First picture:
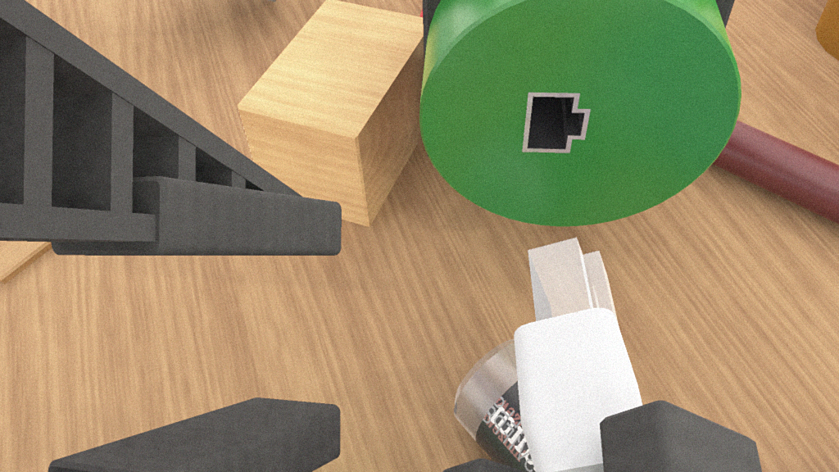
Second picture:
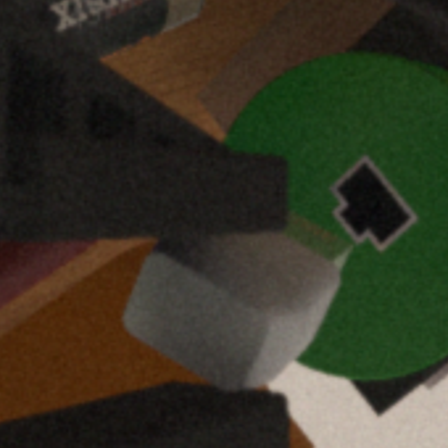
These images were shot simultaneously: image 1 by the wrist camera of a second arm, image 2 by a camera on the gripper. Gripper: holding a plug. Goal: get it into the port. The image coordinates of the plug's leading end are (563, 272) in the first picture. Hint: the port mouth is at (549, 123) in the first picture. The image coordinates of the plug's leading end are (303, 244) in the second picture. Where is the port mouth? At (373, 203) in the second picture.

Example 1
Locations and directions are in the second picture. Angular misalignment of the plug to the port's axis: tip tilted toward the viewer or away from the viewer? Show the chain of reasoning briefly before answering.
Tip at (303, 244)
30 mm back along its center line: (208, 312)
If it were straight, that would be at (189, 271)
The difference has a component of 9.0 px toward the viewer
At about 8.41 px/mm, that's 9.0 / 8.41 = 1.1 mm
Its tail end leans asin(1.1 / 30) = 2° that way, so its tip points away from the viewer
=> Away

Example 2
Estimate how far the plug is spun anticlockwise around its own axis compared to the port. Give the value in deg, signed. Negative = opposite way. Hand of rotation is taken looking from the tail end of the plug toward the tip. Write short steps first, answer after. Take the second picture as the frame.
Across its tip, its midline runs from (265, 222) to (342, 266)
Matched to the port, that would run from (274, 210) to (333, 277)
So it's rolled about 21° anticlockwise
=> 21

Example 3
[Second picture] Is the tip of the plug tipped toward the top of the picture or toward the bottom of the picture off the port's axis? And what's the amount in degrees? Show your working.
Tip at (303, 244)
30 mm back along its center line: (208, 312)
If it were straight, that would be at (189, 271)
The difference has a component of 44.0 px toward the bottom of the picture
At about 9.77 px/mm, that's 44.0 / 9.77 = 4.5 mm
Its tail end leans asin(4.5 / 30) = 9° that way, so its tip points toward the top of the picture
=> Up, 9°

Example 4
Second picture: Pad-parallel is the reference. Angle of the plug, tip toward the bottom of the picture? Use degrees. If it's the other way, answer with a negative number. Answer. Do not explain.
-12

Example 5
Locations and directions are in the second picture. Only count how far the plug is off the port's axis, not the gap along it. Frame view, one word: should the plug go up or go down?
up

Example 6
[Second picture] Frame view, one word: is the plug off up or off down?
down

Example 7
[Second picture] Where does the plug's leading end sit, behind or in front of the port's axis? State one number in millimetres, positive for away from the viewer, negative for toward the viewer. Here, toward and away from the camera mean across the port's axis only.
-2.3

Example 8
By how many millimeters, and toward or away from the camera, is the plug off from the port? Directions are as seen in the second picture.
2.3 mm toward the camera.
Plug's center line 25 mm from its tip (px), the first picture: (588, 429)
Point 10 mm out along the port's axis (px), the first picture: (552, 164)
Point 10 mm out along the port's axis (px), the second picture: (351, 207)
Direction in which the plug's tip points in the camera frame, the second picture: [0.24, -0.18, 0.95]
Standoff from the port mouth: 35.5 mm
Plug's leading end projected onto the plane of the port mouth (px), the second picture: (391, 223)
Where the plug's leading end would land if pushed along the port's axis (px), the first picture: (551, 103)

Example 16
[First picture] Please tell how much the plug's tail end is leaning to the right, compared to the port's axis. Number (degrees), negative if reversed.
4

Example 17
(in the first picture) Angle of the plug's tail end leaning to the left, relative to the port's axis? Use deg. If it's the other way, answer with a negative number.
-4
